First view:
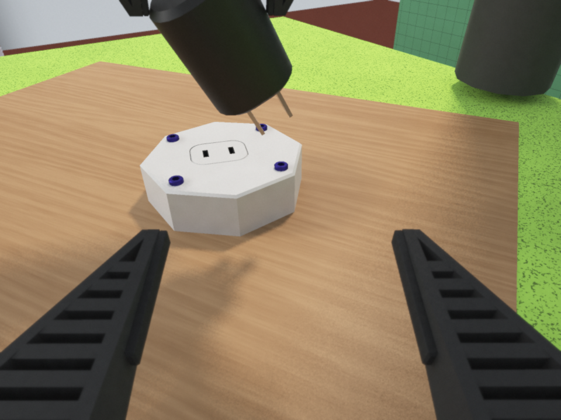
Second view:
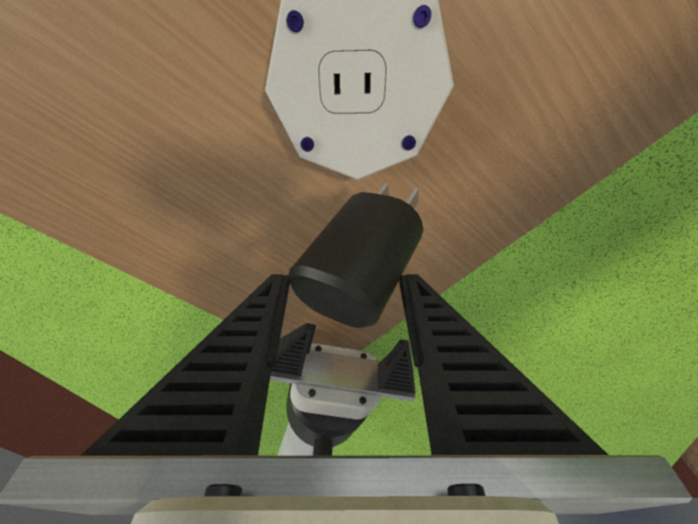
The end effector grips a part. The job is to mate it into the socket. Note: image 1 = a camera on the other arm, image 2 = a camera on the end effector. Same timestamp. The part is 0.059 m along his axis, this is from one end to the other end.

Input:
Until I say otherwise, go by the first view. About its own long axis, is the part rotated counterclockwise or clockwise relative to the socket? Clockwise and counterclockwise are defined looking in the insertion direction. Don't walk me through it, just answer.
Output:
Counterclockwise

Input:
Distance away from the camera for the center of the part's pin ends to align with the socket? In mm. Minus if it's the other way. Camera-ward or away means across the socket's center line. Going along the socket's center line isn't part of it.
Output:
32.7

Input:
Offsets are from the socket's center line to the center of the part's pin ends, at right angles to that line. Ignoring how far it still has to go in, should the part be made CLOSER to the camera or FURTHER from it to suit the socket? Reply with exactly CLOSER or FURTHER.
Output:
FURTHER

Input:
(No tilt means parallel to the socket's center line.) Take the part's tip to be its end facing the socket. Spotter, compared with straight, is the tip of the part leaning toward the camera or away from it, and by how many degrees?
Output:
Away from the camera, 18°

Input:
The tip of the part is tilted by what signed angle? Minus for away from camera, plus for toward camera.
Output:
-18°

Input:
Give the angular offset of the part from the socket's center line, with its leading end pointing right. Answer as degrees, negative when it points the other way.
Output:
24

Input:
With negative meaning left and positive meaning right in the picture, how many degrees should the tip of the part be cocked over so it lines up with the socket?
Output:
-24°

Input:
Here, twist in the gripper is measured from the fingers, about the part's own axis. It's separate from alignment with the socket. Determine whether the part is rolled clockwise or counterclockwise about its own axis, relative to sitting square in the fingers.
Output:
Counterclockwise
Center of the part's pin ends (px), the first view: [274, 121]
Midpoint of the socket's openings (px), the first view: [218, 151]
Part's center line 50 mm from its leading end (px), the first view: [206, 8]
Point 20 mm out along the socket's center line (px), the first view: [214, 113]
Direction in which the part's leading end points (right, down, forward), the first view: [0.40, 0.51, 0.76]
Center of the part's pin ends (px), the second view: [401, 192]
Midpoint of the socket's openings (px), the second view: [352, 83]
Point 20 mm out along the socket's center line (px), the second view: [350, 88]
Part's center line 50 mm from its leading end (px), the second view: [342, 280]
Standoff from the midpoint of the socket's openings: 28.3 mm
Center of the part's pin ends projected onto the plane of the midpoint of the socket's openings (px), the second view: [395, 169]
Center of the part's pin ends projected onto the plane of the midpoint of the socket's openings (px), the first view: [276, 183]
